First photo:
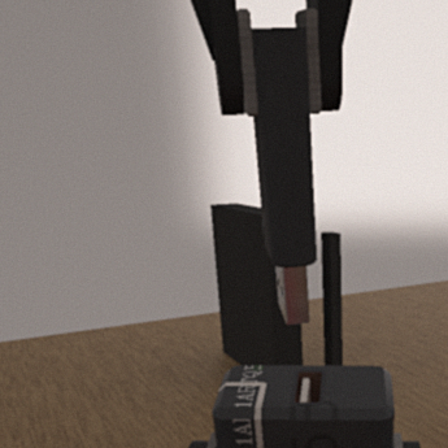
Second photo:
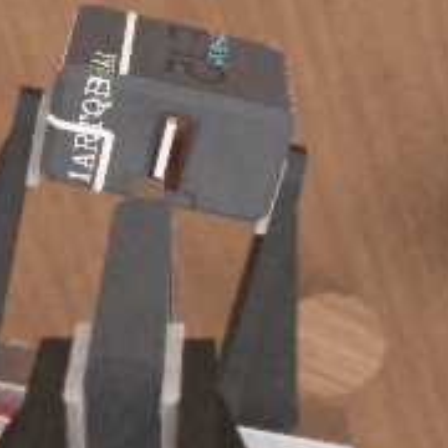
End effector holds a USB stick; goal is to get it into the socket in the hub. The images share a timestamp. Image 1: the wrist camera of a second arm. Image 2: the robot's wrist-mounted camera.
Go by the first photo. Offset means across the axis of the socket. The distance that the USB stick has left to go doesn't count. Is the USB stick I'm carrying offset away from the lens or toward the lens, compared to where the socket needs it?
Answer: It's offset toward the lens.
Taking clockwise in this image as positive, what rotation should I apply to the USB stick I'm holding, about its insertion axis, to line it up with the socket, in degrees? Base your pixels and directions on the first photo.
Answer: +13°
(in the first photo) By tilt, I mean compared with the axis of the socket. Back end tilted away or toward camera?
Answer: away
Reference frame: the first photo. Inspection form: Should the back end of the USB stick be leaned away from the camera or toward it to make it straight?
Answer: The back end should be leaned 3° toward the camera.
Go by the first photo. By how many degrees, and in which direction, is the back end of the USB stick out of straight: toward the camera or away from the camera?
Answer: 3°, away from the camera
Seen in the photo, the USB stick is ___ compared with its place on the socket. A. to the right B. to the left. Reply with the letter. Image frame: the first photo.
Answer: B
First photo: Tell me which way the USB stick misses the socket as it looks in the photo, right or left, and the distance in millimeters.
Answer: Left, 2.4 millimeters
